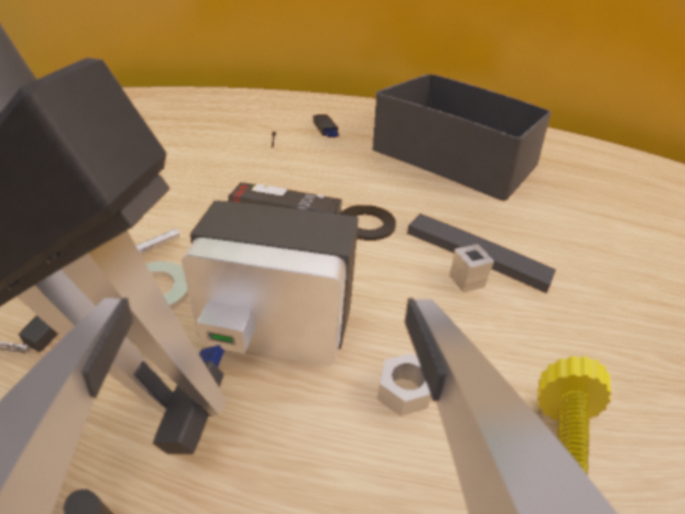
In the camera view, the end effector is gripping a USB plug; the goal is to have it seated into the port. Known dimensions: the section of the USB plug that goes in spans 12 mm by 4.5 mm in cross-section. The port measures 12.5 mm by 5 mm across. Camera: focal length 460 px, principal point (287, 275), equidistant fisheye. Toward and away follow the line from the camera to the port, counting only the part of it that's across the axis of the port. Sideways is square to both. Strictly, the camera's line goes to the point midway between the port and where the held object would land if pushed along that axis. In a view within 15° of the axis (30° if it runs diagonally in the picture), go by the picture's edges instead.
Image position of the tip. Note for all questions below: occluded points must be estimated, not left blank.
(212, 349)
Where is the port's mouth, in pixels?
(220, 338)
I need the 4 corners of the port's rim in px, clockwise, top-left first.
(207, 332), (232, 336), (233, 344), (209, 339)
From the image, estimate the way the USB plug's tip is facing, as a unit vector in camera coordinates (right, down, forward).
[0.22, -0.67, 0.71]
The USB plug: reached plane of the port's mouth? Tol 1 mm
No
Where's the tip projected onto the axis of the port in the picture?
(213, 352)
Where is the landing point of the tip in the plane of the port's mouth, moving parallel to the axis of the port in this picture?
(219, 335)
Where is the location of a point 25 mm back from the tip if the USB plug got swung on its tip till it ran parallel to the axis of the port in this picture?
(192, 392)
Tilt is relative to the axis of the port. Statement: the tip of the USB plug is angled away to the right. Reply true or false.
false
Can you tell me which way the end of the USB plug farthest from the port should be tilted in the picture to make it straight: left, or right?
Left
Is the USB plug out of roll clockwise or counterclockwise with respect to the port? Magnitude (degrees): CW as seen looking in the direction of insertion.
Counterclockwise, 31 degrees
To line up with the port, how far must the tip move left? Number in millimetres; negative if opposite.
-1.0
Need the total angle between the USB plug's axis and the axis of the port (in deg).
3 degrees
